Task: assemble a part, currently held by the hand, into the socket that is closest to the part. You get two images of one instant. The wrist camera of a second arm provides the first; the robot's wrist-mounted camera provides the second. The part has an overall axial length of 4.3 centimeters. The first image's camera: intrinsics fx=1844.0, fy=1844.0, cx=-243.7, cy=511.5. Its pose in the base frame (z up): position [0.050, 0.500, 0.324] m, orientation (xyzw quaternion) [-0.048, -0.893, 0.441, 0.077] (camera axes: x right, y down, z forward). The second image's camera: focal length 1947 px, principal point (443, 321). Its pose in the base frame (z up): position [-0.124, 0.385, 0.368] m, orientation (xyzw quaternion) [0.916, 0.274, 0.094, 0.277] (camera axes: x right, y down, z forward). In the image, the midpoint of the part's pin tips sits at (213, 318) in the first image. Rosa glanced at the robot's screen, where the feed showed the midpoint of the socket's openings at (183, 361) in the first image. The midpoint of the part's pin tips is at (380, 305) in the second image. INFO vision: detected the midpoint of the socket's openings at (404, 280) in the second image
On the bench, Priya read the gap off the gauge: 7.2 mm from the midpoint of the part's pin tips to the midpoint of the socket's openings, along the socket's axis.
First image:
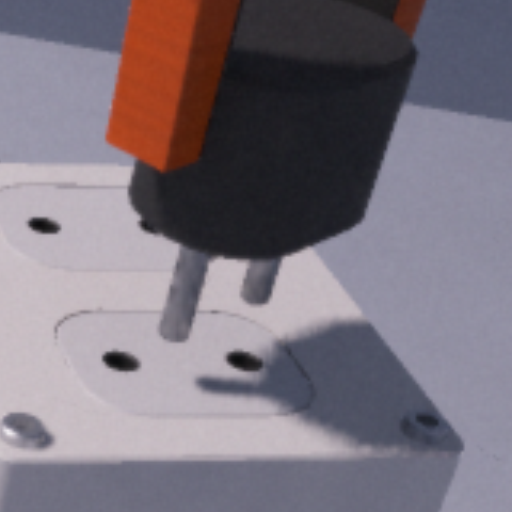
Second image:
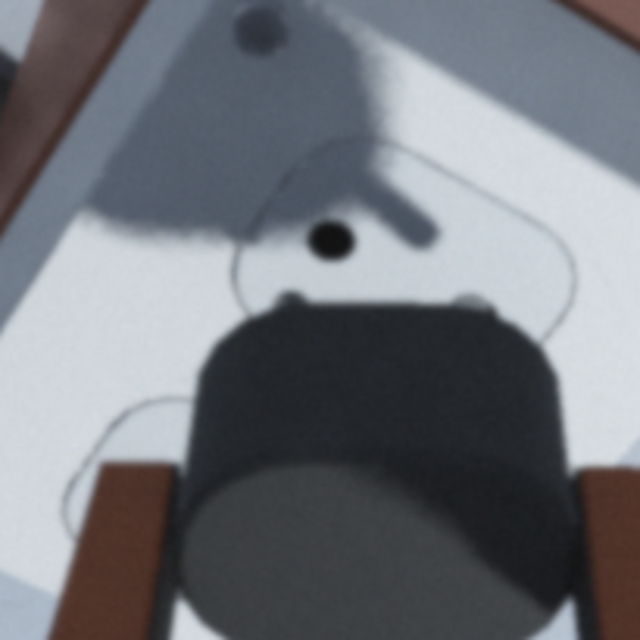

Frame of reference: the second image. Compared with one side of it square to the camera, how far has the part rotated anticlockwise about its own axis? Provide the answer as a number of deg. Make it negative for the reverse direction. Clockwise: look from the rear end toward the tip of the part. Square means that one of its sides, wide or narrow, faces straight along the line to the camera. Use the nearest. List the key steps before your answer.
Across its tip, its midline runs from (272, 304) to (488, 307)
Square to the camera, that would run from (272, 303) to (488, 307)
So it's rolled about 0°
Answer: 0
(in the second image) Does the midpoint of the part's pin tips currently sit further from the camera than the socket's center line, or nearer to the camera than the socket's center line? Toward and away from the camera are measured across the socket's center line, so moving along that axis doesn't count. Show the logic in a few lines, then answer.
The second image: tip at (380, 305), socket at (404, 280)
The first image: tip at (213, 318), socket at (183, 361)
Let g be the gap along the axis, d the offset away from the second image's camera, and s the offset to the right in the second image
s ≈ -2.6 mm
In the second image it looks 2.7 mm out along the axis: 0.54 g + 0.84 d + 0.01 s = 2.7
In the first image it looks 7.0 mm out along the axis: 0.87 g + 0.25 d - 0.43 s = 7.0
Solving: g = 7.1 mm, d = -1.4 mm
Answer: Nearer
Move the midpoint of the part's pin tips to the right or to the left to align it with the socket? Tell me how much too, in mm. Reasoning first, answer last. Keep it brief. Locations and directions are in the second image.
Tip at (380, 305), socket at (404, 280)
Gap along the axis ≈ 7.2 mm
Pushed straight in, it lands at (380, 269)
Its miss has a component of 23.3 px to the left
Scale that way ≈ 9.03 px/mm
Offset = 23.3 / 9.03 = 2.6 mm
Answer: Right, 2.6 mm
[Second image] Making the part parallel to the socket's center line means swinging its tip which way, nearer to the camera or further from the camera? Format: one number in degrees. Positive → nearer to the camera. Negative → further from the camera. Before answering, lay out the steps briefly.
If it were straight, the part would be seen about 33° from end-on
It's seen about 33° from end-on
Its rear end leans 33 - 33 = 0°
Answer: 0
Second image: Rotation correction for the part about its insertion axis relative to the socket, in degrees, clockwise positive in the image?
+32
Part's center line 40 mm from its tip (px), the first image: (290, 55)
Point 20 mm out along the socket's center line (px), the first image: (216, 239)
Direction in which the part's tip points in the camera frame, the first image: [-0.10, 0.79, 0.60]
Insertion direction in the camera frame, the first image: [-0.10, 0.79, 0.60]
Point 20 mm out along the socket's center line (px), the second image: (404, 386)
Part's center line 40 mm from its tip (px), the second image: (376, 549)
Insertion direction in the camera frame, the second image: [-0.02, -0.56, 0.83]
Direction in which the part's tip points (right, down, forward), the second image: [-0.02, -0.56, 0.83]
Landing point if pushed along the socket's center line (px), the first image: (201, 360)
